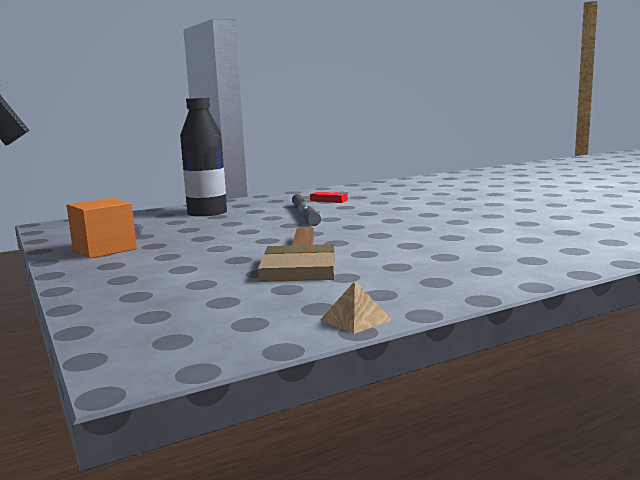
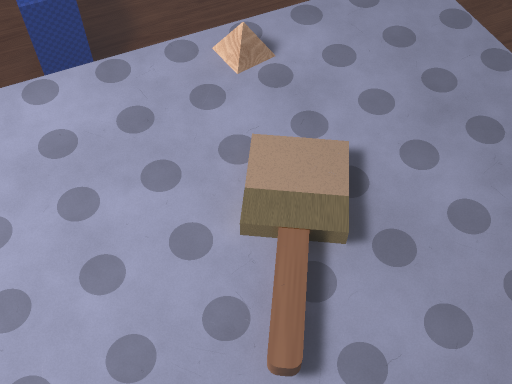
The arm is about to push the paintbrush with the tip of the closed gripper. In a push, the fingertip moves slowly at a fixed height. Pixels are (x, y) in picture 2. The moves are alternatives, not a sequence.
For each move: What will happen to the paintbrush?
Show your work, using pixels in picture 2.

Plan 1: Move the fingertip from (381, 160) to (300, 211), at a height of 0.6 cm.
Center of mass: (294, 218)
Looking along the push, its line passes 0.2 cm right of the center of mass.
The fingertip meets that side 42° from head-on, so it slides along it, and the force ends up right of the center of mass.
That turns it counterclockwise.
Answer: It slides, and turns counterclockwise by about 15° (seen from above).

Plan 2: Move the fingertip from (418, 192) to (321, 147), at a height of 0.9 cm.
Center of mass: (294, 218)
Looking along the push, its line passes 5.6 cm right of the center of mass.
Pushing on the right turns it counterclockwise.
Answer: It slides, and turns counterclockwise by about 15° (seen from above).

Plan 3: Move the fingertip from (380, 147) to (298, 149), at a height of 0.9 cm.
Center of mass: (294, 218)
Looking along the push, its line passes 5.2 cm right of the center of mass.
Pushing on the right turns it counterclockwise.
Answer: It slides, and turns counterclockwise by about 20° (seen from above).
